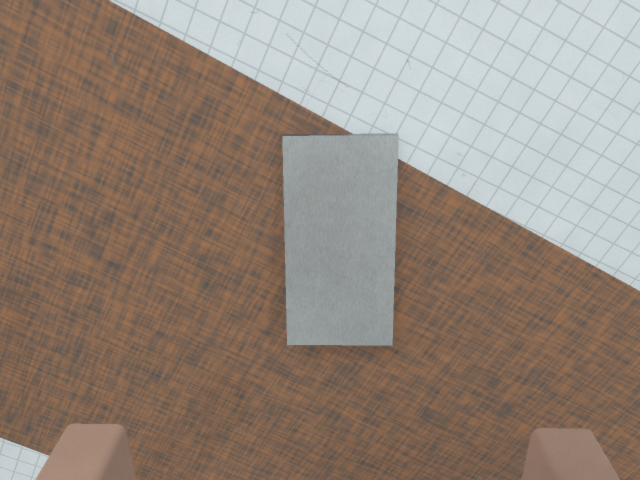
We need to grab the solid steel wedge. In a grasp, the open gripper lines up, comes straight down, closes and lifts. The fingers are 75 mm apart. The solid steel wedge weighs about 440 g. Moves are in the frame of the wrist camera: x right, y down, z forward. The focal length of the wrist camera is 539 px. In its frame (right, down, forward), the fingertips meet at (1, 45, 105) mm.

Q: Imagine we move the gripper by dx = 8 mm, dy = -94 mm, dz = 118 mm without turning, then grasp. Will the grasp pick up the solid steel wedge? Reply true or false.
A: false

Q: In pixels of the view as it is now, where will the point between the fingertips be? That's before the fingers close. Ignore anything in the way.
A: (341, 120)

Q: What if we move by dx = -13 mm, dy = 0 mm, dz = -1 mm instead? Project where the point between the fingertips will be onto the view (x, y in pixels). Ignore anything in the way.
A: (261, 471)

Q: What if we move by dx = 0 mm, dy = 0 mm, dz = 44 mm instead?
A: (325, 401)

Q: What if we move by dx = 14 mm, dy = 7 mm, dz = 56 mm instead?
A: (372, 412)
